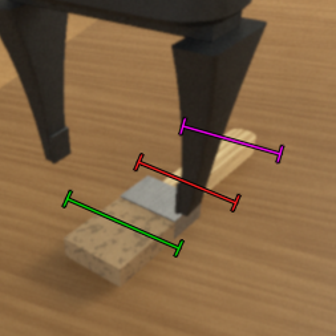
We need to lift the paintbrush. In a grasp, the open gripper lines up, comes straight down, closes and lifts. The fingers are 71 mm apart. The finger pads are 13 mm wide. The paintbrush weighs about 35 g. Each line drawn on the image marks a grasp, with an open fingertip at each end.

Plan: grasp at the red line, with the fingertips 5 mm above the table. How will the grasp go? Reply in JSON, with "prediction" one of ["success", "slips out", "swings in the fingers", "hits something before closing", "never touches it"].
{"prediction": "success"}
